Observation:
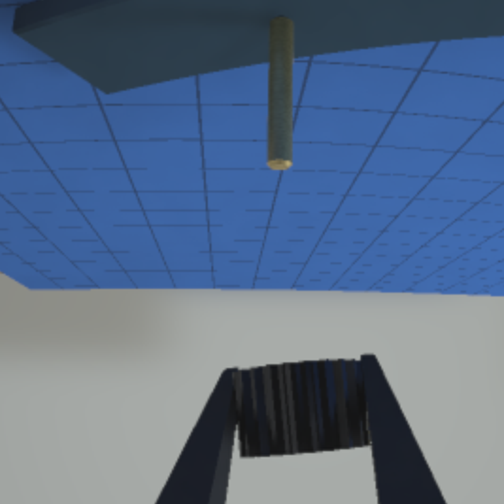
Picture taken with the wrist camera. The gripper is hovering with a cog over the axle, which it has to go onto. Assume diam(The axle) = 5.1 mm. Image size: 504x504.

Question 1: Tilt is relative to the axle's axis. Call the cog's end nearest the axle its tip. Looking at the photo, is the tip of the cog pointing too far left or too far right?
It's pointing too far left.

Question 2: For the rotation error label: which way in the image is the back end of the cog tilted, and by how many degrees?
Right, 5°

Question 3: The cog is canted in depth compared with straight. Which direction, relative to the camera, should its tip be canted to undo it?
Toward the camera

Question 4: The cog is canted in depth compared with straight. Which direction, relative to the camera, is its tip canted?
Away from the camera

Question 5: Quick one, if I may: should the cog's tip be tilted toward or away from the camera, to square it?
Toward

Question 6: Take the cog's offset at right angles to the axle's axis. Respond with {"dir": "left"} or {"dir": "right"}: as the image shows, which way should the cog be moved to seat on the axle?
{"dir": "left"}

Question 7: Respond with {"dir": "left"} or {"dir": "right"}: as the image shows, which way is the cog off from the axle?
{"dir": "right"}

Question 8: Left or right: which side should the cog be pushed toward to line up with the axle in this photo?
left
